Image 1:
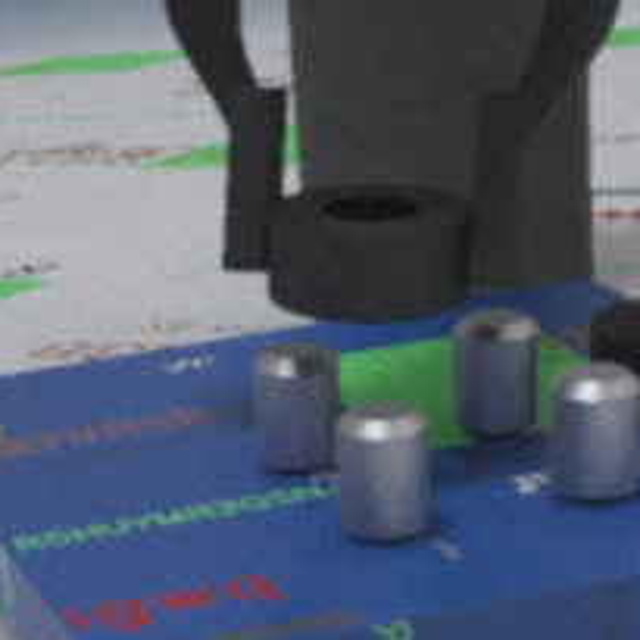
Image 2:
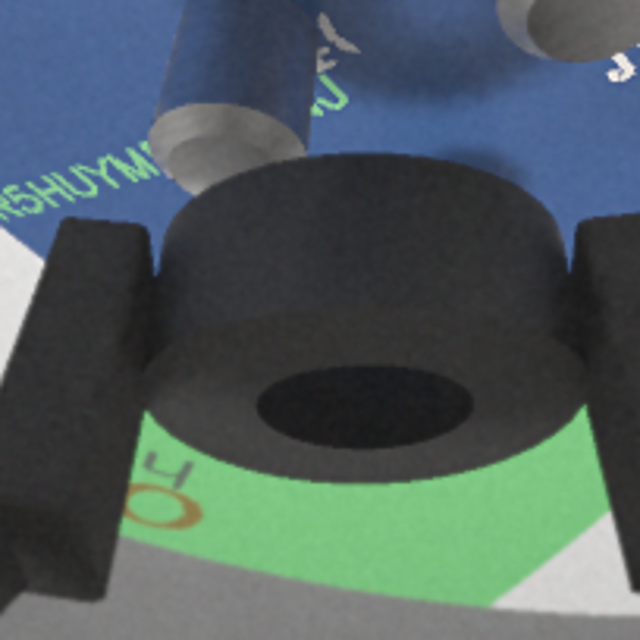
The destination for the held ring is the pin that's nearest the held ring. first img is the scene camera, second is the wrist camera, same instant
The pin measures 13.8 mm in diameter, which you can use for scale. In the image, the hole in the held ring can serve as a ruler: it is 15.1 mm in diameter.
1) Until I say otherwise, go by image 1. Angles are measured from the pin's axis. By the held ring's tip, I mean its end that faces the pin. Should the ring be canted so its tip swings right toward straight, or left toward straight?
Right
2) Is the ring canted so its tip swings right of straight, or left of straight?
Left
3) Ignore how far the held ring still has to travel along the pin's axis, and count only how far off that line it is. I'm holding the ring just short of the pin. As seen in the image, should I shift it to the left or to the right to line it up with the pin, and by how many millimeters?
To the left, 12 mm
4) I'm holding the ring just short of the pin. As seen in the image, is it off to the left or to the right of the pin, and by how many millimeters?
To the right, 12 mm
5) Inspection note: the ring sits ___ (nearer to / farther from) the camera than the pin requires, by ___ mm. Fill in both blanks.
Nearer to, 3 mm
